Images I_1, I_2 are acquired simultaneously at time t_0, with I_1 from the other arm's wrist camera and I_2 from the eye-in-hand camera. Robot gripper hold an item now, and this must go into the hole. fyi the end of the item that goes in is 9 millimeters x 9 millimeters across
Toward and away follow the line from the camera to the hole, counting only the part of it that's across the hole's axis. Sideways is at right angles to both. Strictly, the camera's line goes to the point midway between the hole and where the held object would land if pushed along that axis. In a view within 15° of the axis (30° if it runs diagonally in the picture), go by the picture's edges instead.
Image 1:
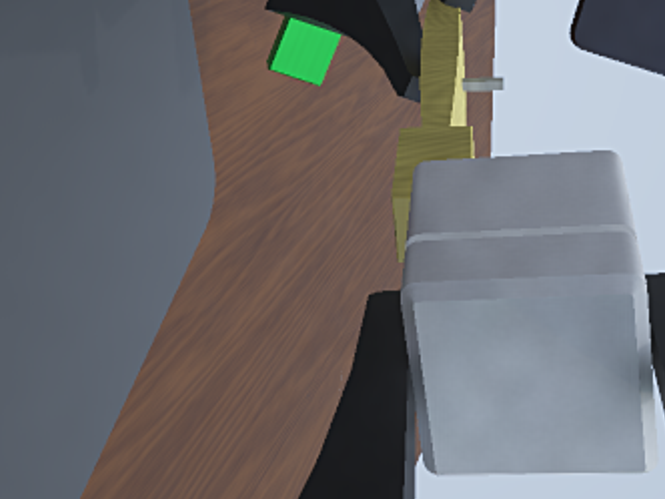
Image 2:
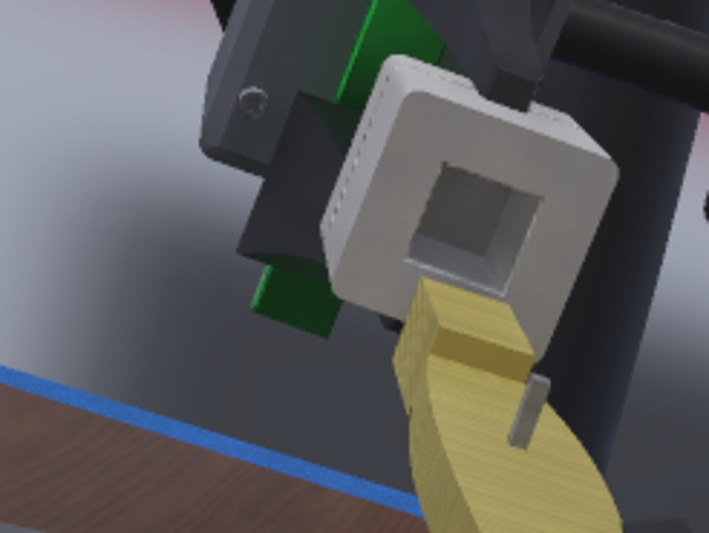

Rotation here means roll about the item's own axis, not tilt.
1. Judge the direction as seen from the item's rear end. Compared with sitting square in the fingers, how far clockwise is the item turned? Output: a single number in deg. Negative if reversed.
26.2
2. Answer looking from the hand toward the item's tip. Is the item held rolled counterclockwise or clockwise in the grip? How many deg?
26.2 deg clockwise
